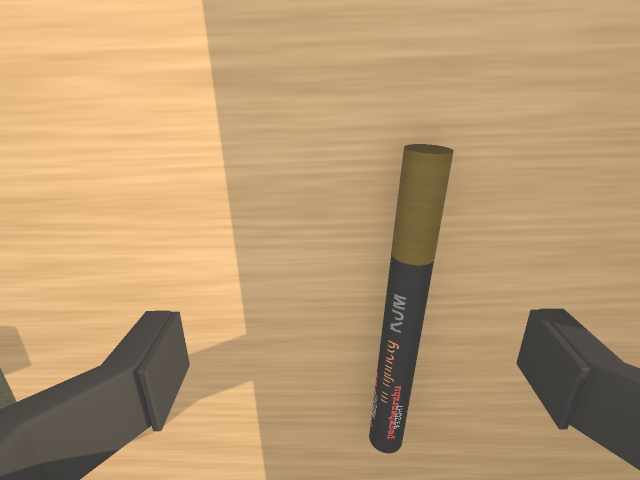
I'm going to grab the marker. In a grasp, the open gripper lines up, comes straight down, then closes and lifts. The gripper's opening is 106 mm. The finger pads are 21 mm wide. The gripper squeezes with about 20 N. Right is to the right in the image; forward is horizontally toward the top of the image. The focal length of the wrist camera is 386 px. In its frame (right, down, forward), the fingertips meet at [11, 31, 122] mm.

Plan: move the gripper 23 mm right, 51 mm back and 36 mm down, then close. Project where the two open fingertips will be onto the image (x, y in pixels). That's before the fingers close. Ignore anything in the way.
[278, 376] and [511, 375]

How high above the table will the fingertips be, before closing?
5 mm

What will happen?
It's held firmly, and lifts cleanly.

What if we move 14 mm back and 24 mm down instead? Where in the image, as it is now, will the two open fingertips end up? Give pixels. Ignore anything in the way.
[210, 326] and [484, 325]

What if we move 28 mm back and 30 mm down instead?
[217, 345] and [473, 344]
